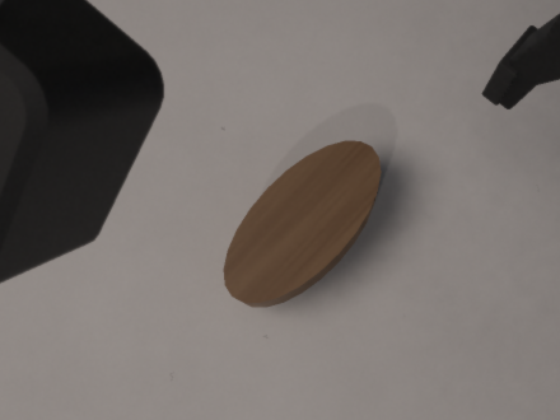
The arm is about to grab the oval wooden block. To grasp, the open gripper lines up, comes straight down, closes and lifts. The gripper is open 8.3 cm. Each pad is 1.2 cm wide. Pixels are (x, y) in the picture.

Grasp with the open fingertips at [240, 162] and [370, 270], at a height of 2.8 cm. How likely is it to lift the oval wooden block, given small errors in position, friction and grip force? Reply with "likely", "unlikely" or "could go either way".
likely
